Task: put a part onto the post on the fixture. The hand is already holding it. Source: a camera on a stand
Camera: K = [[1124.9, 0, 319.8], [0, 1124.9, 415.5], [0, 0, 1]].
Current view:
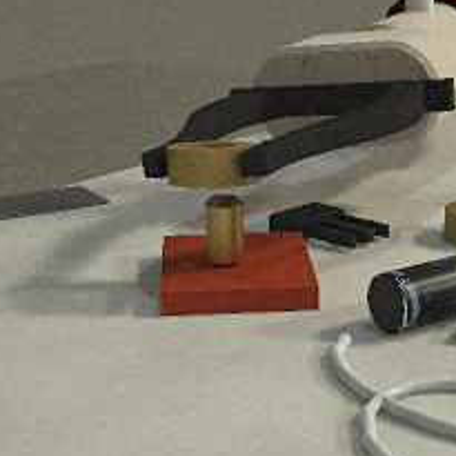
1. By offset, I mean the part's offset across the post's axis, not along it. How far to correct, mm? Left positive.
-3.2 mm
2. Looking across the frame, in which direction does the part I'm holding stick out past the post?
To the left.
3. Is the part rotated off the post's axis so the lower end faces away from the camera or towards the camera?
towards
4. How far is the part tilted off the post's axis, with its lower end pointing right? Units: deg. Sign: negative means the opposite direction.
0
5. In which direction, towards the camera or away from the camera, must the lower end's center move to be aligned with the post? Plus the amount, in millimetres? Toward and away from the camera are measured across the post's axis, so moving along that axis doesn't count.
Can't tell exactly from this view: probably between 9.0 mm towards and 4.0 mm away. A closer look or another angle would help.
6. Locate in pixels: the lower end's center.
(214,182)
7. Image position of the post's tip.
(223,197)
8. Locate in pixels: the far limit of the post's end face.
(223,194)
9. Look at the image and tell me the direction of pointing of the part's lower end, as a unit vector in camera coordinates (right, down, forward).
[0.01, 0.95, 0.33]
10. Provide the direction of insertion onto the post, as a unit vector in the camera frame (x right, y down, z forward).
[0.00, 0.90, 0.43]
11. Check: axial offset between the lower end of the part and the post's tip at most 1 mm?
no
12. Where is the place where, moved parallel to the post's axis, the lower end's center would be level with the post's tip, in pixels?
(215,198)
